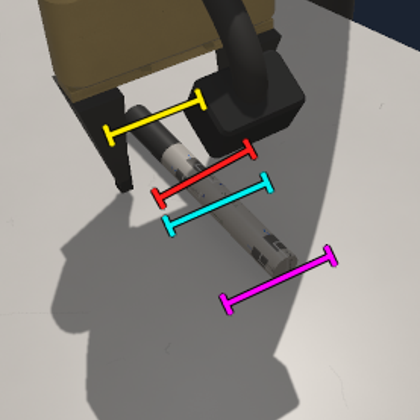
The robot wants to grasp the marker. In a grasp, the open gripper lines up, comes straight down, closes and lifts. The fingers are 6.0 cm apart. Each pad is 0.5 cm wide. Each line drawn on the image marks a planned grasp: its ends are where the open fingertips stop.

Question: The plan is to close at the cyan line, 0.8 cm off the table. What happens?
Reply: It's held firmly, and lifts cleanly.
